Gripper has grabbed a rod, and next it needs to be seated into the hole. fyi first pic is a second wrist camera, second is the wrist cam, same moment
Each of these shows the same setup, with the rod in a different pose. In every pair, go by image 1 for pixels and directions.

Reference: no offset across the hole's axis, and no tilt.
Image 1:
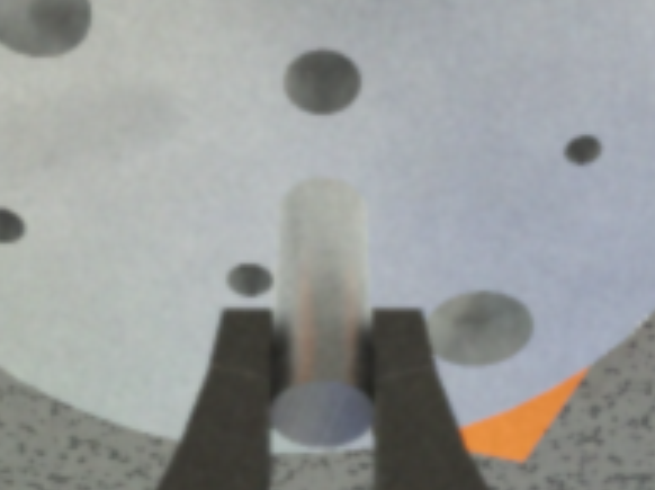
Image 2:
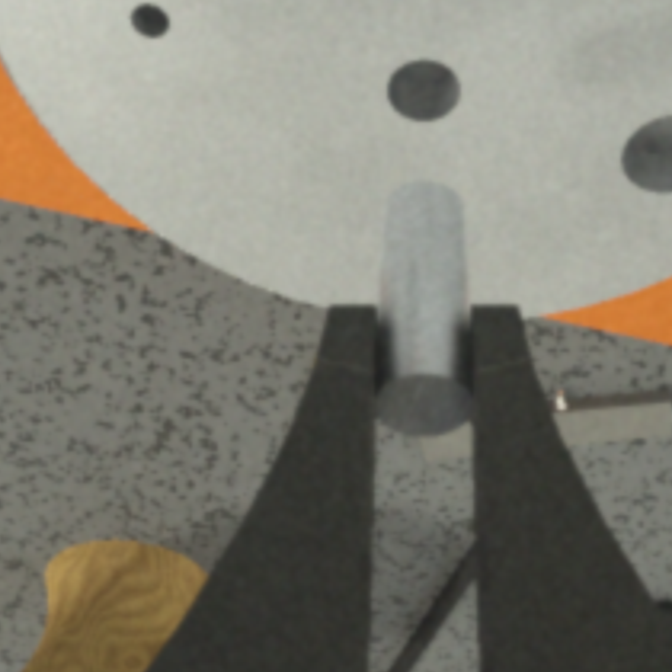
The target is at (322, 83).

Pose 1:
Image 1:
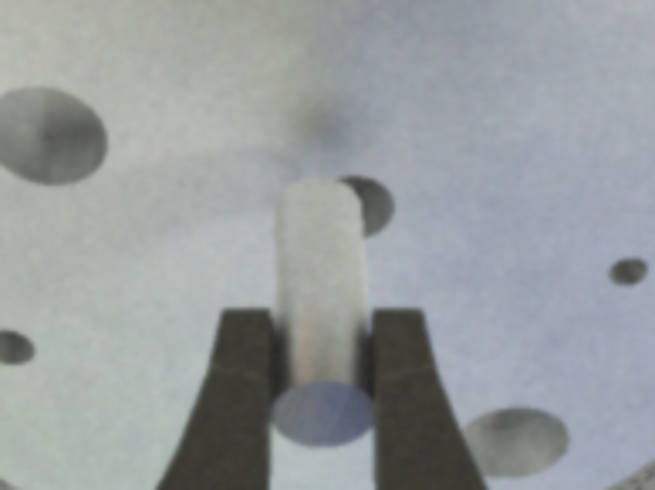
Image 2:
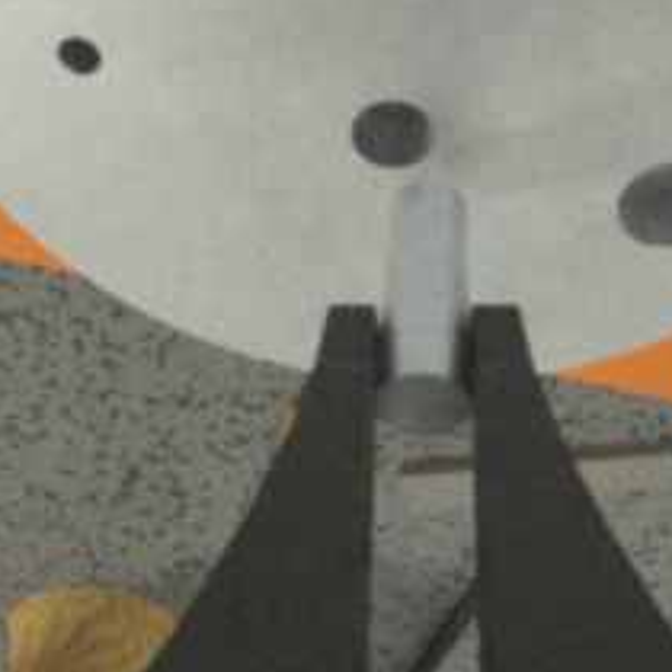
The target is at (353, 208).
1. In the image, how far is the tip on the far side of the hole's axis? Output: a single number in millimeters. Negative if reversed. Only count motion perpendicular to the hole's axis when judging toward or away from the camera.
-7
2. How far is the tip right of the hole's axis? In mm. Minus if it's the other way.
-5
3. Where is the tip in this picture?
(317, 211)
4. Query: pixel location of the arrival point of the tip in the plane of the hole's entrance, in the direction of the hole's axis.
(317, 170)

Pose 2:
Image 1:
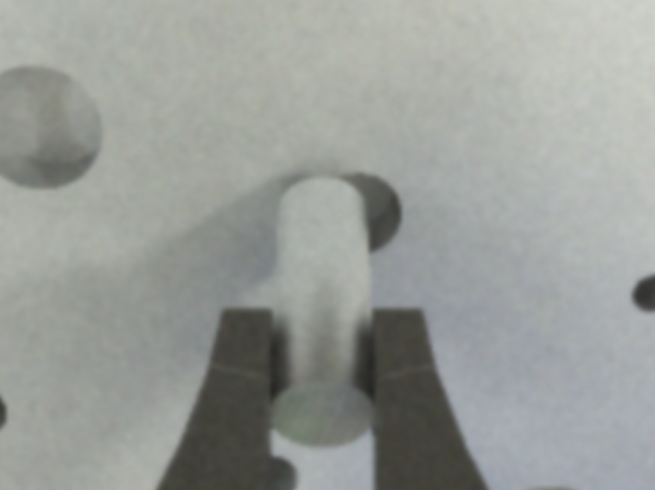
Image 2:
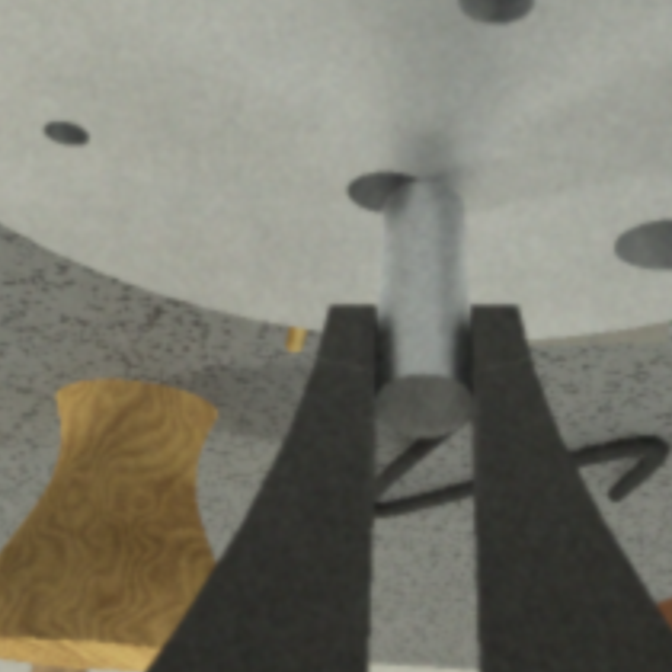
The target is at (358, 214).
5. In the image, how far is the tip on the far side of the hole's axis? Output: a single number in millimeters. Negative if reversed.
-2
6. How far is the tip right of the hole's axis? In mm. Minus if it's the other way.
-5
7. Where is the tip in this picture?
(322, 211)
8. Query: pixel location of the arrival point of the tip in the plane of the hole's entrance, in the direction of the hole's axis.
(321, 206)

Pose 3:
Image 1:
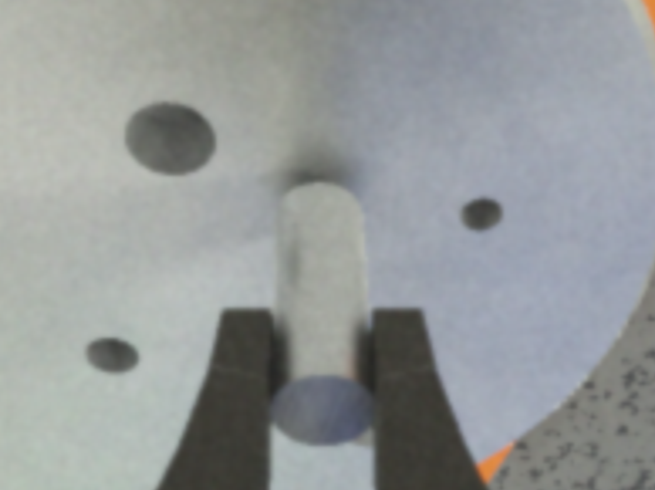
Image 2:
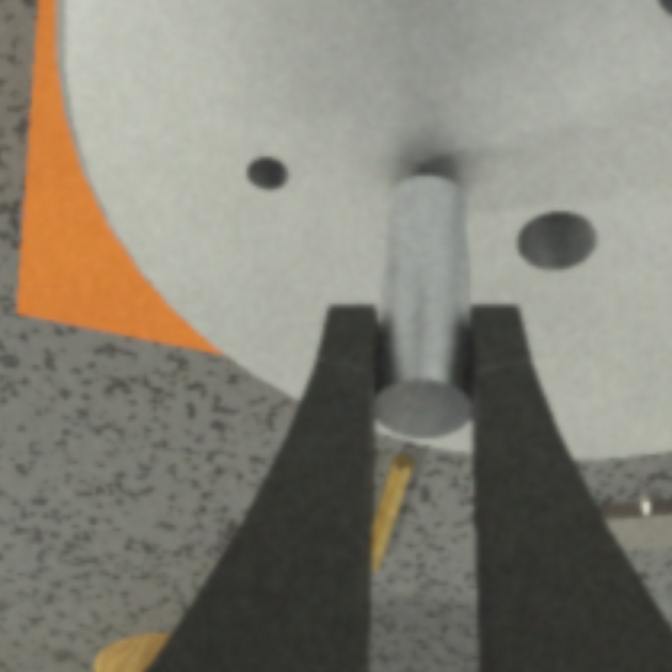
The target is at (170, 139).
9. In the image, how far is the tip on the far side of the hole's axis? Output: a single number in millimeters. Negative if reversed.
8
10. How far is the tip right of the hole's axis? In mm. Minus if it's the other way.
20
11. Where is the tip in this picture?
(318, 218)
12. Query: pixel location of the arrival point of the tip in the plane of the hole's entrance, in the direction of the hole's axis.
(318, 199)

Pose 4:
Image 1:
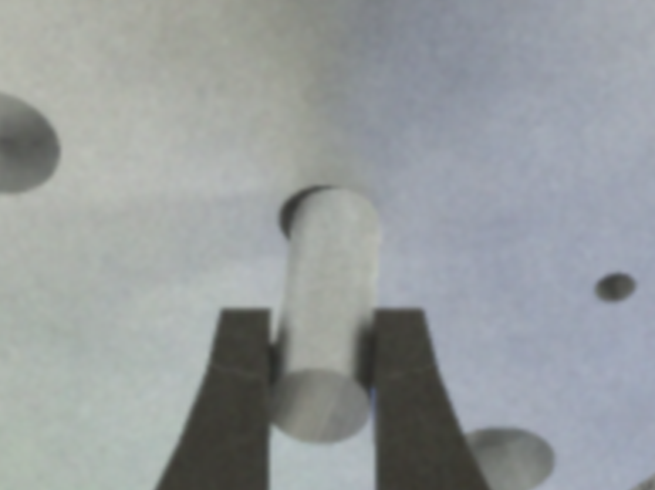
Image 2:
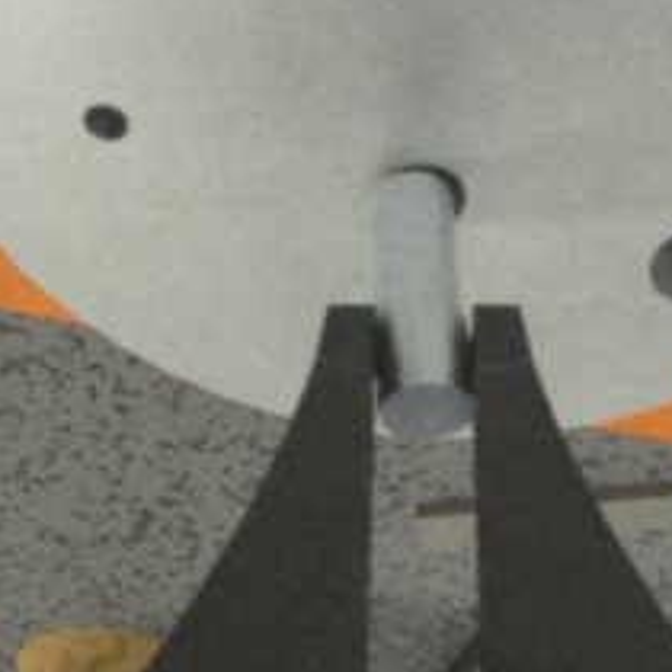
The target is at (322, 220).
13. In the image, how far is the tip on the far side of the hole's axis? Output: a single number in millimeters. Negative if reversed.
0
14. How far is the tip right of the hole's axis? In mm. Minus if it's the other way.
2
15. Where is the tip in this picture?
(336, 224)
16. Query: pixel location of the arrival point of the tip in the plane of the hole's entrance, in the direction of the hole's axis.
(336, 220)
